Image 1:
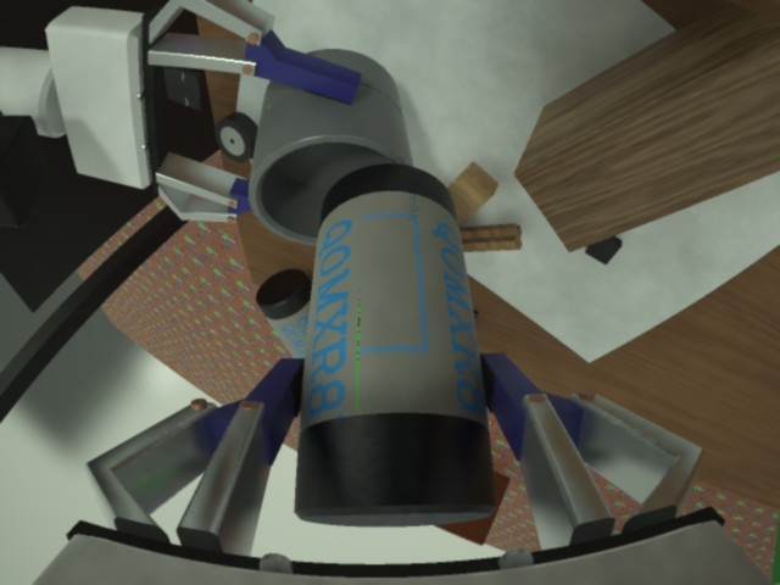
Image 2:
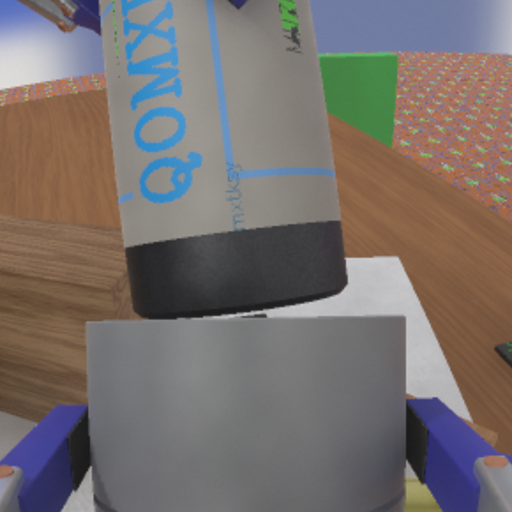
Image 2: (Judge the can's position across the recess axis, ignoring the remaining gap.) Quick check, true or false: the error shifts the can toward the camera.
False

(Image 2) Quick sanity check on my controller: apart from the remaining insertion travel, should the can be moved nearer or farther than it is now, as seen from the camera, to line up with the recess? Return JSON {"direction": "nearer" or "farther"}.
{"direction": "nearer"}

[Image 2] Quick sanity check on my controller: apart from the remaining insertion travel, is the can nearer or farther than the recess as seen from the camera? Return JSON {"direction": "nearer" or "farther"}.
{"direction": "farther"}

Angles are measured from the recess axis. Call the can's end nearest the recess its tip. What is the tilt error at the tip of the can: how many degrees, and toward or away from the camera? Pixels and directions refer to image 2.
7.0° away from the camera

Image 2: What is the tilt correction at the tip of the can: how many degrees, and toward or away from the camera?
7.0° toward the camera

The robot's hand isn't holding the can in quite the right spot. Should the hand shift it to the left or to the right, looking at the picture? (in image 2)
It should shift it to the right.

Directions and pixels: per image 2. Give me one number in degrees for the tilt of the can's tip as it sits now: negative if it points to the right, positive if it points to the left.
-6.0°

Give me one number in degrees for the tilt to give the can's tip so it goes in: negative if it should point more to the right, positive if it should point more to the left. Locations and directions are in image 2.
+6.0°
